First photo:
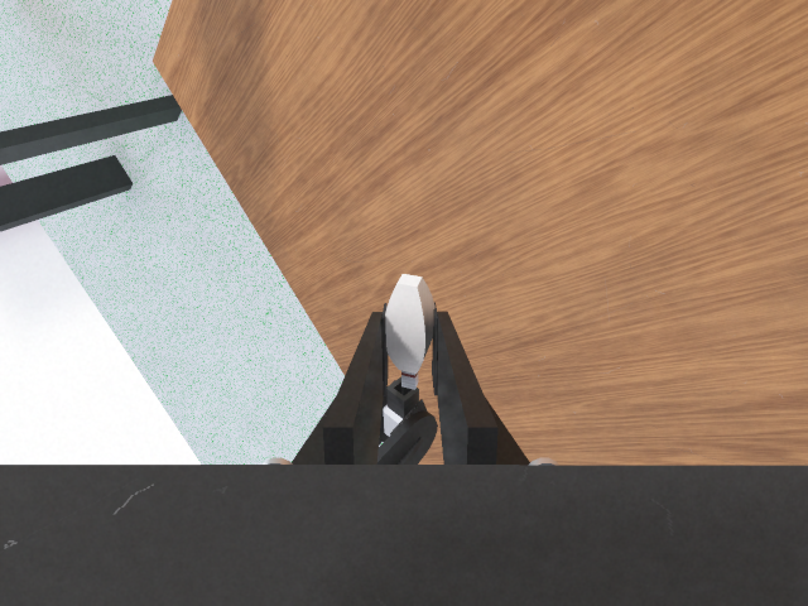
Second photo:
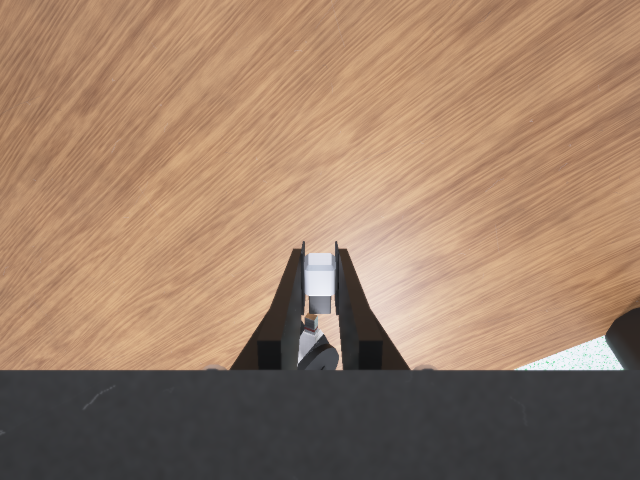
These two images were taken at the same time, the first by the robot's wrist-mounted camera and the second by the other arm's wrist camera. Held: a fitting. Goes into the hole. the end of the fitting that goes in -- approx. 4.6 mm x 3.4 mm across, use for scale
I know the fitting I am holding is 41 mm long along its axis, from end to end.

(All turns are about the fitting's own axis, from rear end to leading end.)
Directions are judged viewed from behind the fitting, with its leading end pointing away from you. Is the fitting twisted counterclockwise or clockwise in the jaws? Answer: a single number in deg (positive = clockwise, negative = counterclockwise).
+17.8
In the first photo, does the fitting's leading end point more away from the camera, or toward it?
Away
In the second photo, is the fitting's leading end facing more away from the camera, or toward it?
Toward
